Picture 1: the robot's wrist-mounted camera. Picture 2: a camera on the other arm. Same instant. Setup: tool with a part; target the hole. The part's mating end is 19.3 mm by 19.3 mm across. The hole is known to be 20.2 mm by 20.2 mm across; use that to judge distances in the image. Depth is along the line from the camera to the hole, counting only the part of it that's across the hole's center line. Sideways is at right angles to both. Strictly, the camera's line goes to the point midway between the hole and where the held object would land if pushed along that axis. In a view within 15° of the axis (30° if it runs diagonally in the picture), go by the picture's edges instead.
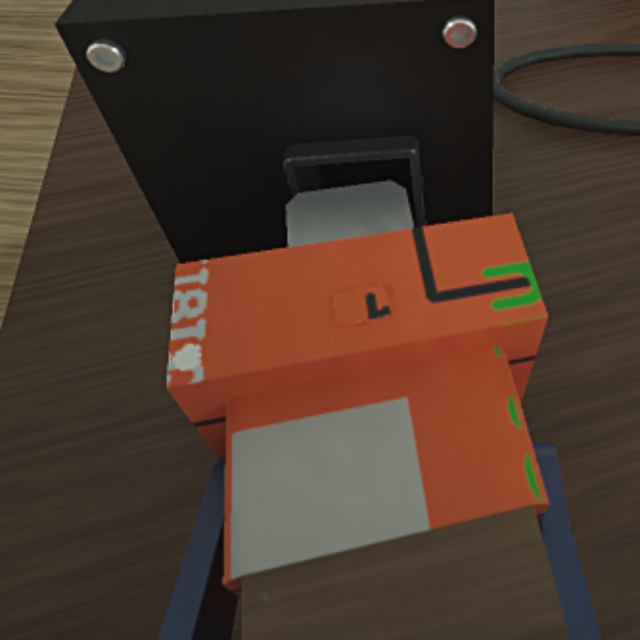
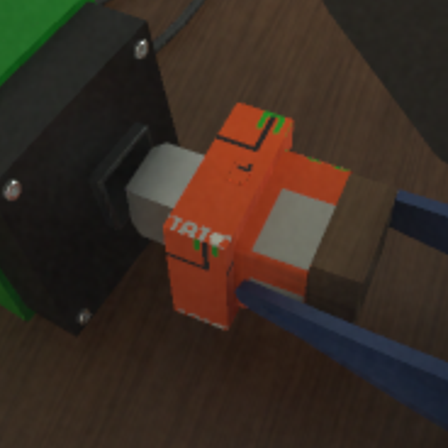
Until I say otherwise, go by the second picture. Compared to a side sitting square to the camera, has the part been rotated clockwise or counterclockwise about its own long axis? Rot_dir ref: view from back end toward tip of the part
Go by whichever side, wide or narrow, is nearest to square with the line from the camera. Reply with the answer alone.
clockwise
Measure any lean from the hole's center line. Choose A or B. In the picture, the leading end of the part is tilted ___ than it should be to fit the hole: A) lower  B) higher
A
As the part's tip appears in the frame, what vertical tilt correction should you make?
Tip tilted up
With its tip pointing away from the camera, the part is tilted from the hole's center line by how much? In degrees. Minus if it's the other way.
-9
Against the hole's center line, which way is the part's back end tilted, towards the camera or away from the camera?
away
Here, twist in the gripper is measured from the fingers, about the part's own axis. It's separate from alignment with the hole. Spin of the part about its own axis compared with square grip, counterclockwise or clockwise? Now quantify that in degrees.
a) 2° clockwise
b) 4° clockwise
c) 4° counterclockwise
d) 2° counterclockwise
b
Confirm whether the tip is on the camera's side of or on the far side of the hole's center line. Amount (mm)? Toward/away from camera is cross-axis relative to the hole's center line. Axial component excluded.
2 mm to the camera's side
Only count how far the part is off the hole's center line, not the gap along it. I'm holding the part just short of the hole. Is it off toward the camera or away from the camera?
It's off toward the camera.
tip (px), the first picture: (349, 214)
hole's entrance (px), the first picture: (359, 202)
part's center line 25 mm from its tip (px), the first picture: (366, 343)
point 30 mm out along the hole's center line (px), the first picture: (352, 346)
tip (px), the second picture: (141, 185)
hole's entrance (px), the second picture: (133, 179)
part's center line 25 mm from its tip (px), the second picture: (223, 214)
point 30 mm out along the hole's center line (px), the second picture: (221, 219)
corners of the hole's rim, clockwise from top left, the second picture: (146, 132), (160, 176), (120, 225), (103, 183)
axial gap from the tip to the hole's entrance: 5 mm
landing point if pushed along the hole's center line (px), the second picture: (128, 179)
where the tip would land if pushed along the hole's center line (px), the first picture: (350, 195)
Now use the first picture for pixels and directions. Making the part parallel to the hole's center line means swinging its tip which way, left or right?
right
